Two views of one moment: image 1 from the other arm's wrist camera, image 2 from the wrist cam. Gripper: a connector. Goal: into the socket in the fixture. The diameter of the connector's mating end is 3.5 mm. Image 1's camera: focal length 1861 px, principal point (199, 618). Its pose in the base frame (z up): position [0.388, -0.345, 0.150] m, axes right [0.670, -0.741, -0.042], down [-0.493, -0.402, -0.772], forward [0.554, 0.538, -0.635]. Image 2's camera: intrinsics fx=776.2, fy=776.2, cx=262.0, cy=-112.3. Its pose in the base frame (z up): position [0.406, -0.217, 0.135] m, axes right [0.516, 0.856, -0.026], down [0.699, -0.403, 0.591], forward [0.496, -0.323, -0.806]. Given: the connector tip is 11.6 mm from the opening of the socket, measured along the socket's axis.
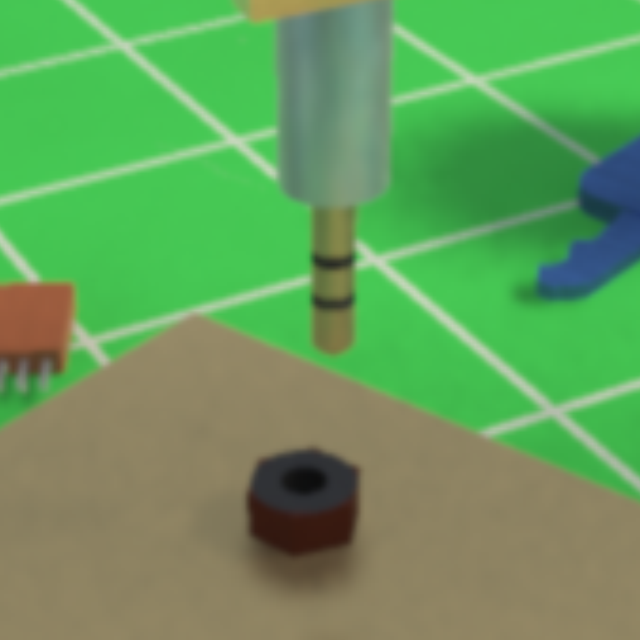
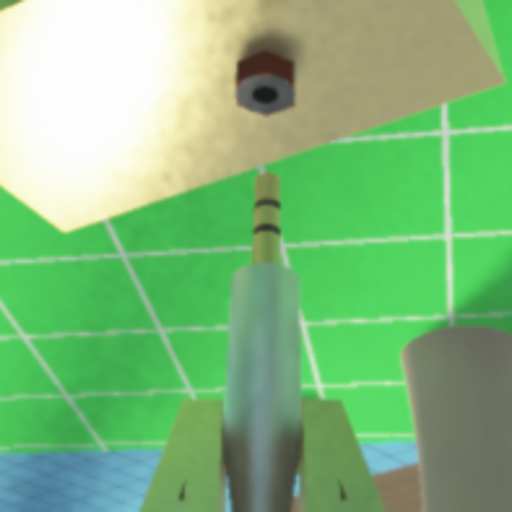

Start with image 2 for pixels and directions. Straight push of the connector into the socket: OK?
Not yet. Shift the connector 0.7 mm left and 2.7 mm towards the camera. Then guide it straight in.
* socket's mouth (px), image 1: (304, 481)
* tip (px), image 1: (332, 347)
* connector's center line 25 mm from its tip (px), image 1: (334, 35)
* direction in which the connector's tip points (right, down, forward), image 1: [0.04, 0.77, 0.63]
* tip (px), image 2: (268, 177)
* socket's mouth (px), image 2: (265, 94)
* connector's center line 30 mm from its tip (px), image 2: (262, 434)
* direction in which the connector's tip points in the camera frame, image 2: [0.03, -0.59, 0.81]
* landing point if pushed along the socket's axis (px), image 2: (269, 106)
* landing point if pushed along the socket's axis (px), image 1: (332, 469)
